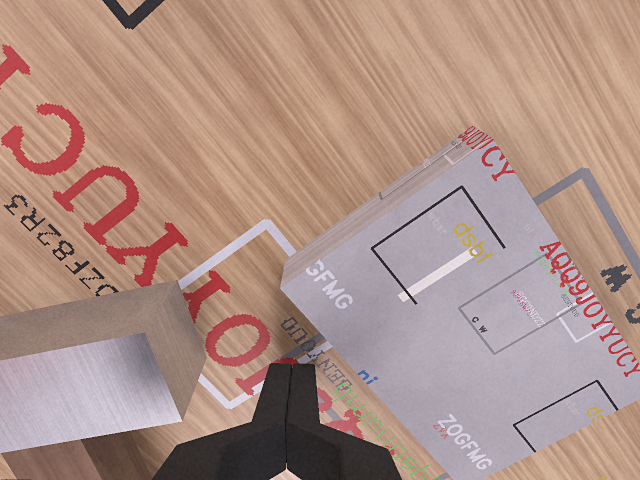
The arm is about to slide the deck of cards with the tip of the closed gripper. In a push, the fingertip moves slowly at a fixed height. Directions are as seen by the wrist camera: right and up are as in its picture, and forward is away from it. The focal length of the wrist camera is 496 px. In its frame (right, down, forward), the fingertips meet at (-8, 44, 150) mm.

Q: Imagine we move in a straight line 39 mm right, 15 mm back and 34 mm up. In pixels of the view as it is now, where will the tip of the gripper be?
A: (432, 279)

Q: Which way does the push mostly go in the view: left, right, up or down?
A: right

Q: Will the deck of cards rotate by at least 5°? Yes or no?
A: Yes

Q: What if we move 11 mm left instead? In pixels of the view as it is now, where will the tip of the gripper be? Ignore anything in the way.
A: (254, 386)
